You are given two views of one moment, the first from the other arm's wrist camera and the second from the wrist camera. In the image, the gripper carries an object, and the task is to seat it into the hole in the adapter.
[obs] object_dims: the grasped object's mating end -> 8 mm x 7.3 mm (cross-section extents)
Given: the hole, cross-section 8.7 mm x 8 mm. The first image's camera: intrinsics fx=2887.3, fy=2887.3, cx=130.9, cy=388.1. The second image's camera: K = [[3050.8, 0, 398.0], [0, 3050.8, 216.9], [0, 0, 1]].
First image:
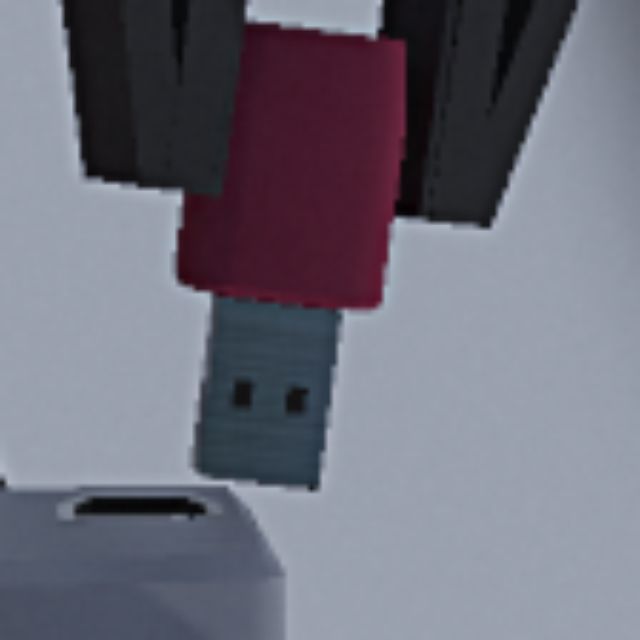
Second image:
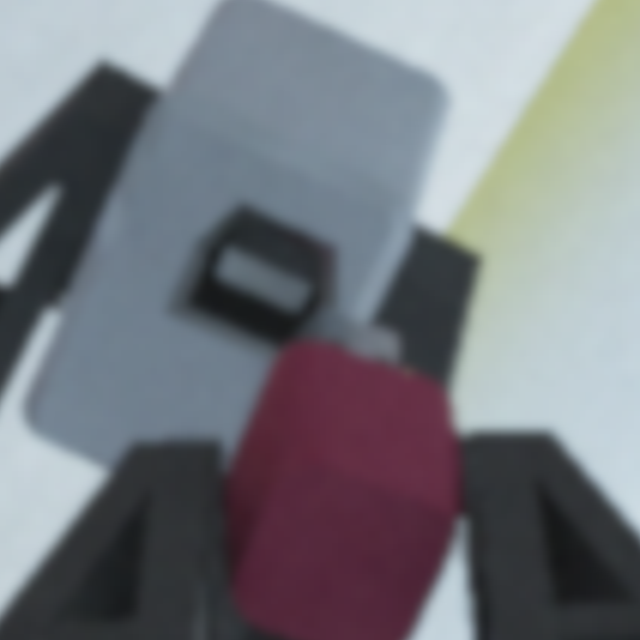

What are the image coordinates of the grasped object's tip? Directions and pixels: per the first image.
(250, 477)
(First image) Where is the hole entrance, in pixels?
(138, 507)
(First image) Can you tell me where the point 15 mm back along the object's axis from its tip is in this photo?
(280, 251)
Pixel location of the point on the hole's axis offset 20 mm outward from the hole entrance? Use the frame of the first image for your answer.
(135, 206)
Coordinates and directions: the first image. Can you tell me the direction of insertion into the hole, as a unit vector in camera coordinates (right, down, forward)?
[0.01, 0.99, 0.13]
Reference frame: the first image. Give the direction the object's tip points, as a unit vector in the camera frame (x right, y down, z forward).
[-0.13, 0.99, 0.09]
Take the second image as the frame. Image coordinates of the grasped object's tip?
(340, 364)
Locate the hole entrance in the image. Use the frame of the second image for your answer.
(261, 284)
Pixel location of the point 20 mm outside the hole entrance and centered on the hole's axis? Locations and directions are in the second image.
(212, 398)
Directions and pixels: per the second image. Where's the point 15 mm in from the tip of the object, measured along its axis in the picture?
(342, 460)
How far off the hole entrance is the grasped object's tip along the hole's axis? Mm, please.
2.2 mm
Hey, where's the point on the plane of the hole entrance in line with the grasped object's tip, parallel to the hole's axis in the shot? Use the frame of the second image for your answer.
(344, 352)
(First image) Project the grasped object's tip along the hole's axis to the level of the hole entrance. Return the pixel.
(251, 510)
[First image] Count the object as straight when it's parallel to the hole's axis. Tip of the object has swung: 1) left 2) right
1
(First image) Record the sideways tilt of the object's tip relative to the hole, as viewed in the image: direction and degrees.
Left, 8°
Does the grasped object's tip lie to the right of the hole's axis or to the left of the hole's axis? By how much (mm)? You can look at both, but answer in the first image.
Right, 7.4 mm
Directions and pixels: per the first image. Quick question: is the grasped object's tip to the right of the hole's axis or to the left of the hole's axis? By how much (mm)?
Right, 7.4 mm
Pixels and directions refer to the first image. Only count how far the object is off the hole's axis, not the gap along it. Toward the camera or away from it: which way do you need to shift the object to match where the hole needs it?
Away
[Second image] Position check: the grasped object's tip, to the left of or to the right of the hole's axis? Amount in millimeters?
Right, 7.1 mm
